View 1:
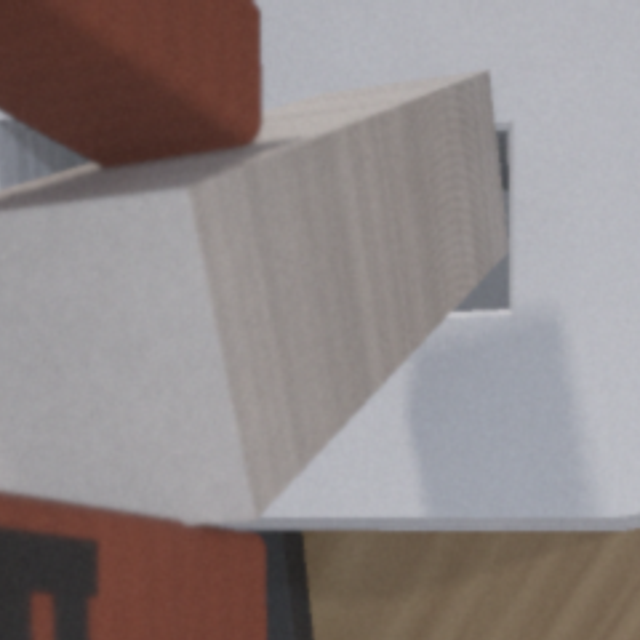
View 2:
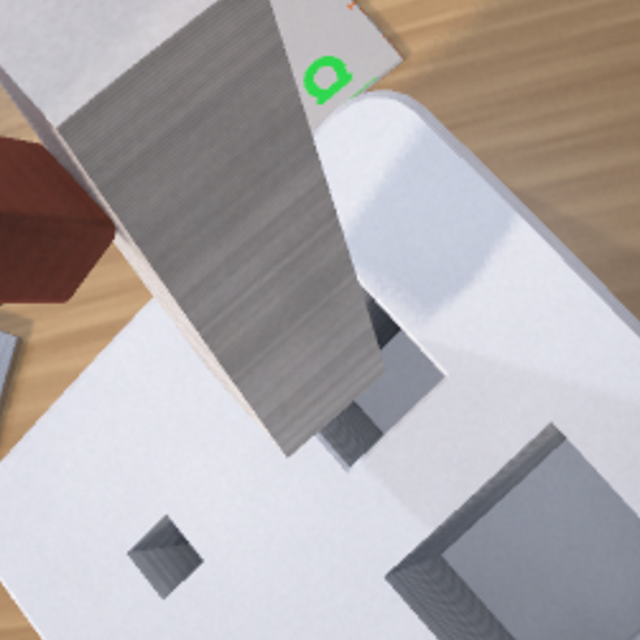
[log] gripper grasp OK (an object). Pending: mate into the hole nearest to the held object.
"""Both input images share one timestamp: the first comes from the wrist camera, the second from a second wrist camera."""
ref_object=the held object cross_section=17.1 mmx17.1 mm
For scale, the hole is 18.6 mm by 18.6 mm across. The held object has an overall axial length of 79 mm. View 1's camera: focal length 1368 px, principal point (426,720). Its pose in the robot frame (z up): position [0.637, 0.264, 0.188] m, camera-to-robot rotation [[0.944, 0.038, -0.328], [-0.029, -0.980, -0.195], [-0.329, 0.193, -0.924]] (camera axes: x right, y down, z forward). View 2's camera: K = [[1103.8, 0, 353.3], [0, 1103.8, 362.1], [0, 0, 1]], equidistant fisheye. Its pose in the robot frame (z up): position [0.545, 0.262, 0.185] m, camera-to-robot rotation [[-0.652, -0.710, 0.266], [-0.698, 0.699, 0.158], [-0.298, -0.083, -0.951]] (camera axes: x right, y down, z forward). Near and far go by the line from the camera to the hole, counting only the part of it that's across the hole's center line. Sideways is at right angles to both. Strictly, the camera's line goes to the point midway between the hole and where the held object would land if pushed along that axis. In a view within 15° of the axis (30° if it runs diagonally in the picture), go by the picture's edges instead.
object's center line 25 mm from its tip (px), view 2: (254,294)
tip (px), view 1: (417,172)
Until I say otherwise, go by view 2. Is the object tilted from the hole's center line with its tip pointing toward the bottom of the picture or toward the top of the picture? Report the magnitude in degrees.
17 degrees down
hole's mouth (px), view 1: (426,225)
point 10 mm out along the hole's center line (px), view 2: (330,368)
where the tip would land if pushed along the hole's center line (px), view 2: (322,376)
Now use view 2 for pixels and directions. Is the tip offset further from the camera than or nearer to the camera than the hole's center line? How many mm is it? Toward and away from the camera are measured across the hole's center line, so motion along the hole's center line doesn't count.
4.3 mm further
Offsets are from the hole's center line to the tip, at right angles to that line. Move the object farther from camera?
No
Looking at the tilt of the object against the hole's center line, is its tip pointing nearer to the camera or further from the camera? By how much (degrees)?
5 degrees further
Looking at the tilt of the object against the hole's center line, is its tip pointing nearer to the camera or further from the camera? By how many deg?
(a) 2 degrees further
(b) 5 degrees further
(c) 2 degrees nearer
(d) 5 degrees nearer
b
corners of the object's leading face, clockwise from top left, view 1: (323,92), (489,69), (508,251), (351,267)
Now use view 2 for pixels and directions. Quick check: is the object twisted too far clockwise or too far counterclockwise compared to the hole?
counterclockwise
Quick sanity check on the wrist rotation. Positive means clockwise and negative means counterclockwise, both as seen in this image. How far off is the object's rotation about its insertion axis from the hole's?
-2°
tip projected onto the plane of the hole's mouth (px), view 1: (450,190)
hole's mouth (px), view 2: (352,373)
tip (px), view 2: (295,370)
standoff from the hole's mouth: 10.8 mm
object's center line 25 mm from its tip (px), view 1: (350,212)
